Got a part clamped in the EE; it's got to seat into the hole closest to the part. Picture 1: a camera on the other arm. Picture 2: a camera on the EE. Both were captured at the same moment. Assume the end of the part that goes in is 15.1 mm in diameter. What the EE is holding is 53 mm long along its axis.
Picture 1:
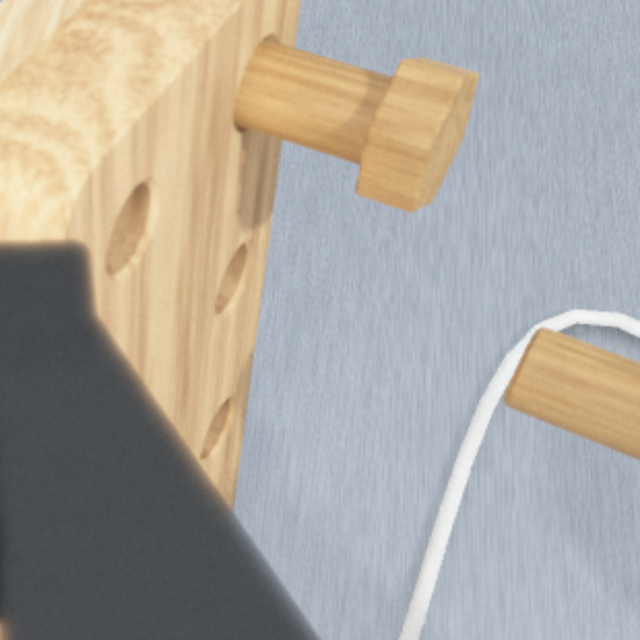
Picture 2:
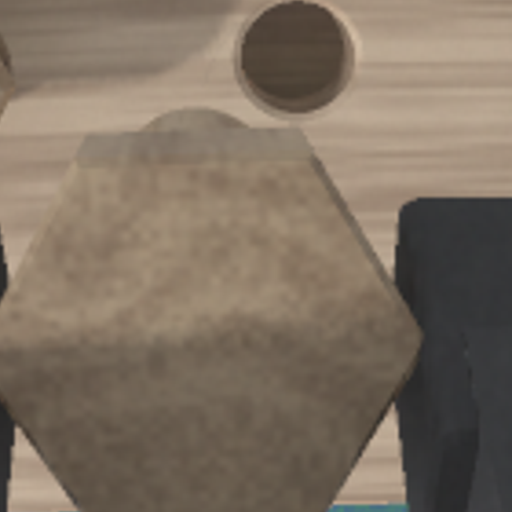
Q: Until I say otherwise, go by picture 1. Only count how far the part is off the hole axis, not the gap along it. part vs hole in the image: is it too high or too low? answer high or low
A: high

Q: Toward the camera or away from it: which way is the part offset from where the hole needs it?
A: Toward

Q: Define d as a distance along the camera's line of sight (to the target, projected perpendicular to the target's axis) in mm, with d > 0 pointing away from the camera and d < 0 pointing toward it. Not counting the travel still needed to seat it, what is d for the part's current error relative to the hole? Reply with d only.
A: -14.1

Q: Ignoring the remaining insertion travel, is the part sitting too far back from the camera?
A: No.
